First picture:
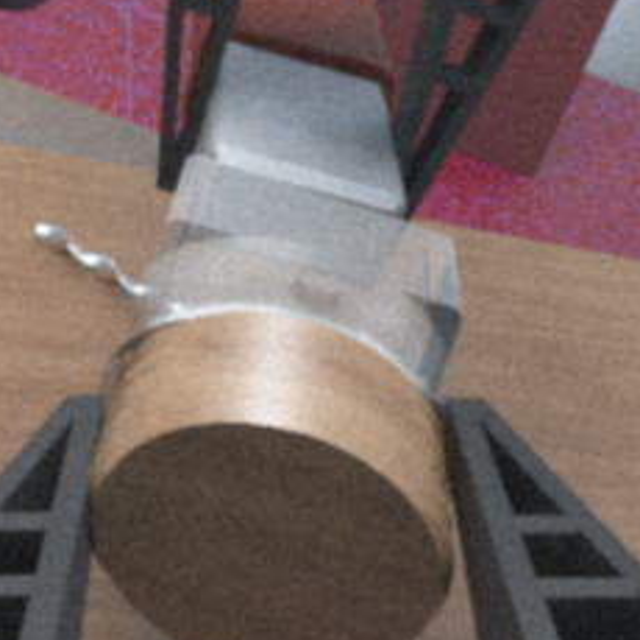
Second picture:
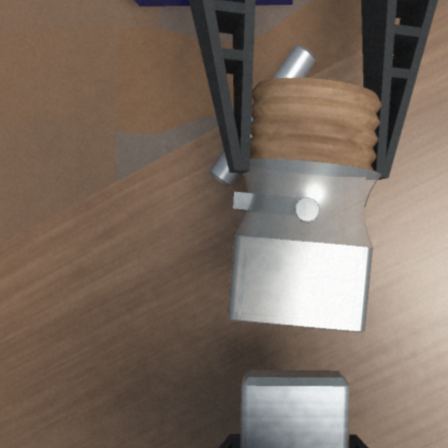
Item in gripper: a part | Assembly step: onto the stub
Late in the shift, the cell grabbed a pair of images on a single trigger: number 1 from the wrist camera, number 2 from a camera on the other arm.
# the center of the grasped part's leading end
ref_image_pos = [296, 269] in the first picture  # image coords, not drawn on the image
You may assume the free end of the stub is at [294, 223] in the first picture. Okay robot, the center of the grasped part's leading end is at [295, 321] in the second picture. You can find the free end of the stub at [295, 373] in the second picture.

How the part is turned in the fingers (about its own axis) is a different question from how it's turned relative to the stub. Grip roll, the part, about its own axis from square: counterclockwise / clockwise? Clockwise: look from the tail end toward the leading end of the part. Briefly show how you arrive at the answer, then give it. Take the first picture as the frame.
Across its leading end, its midline runs from [164, 226] to [428, 312]
Square in the fingers, that would run from [158, 263] to [436, 275]
So it's rolled about 17° clockwise
Answer: Clockwise
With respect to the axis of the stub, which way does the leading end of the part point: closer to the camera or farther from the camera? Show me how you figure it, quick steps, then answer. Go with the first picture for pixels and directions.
If it were straight, the part would be seen about 26° from end-on
It's seen about 24° from end-on
Its tail end leans 26 - 24 = 2° closer to the camera, so its leading end points farther from the camera
Answer: Farther
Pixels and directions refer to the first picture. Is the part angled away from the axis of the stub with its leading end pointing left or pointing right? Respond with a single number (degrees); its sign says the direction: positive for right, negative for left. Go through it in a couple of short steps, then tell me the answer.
Leading end at [296, 269]
50 mm back along its center line: [268, 532]
If it were straight, that would be at [311, 557]
The difference has a component of 42.0 px left
At about 12.8 px/mm, that's 42.0 / 12.8 = 3.3 mm
Its tail end leans asin(3.3 / 50) = 4° that way, so its leading end points right
Answer: +4
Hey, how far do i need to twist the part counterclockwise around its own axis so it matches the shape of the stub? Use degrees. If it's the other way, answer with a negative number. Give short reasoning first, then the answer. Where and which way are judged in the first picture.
Across its leading end, its midline runs from [164, 226] to [428, 312]
Matched to the stub, that would run from [164, 228] to [429, 310]
So it's rolled about 1° clockwise
Answer: +1
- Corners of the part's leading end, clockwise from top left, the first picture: [189, 150], [456, 237], [401, 386], [140, 301]
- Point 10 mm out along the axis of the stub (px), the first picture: [296, 262]
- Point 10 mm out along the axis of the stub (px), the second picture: [295, 330]
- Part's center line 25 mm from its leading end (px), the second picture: [305, 212]
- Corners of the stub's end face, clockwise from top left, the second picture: [250, 369], [338, 370], [342, 377], [248, 377]
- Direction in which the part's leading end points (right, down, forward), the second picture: [-0.09, 1.00, 0.03]
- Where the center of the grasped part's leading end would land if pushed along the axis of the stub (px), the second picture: [295, 373]
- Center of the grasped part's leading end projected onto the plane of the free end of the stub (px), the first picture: [294, 222]
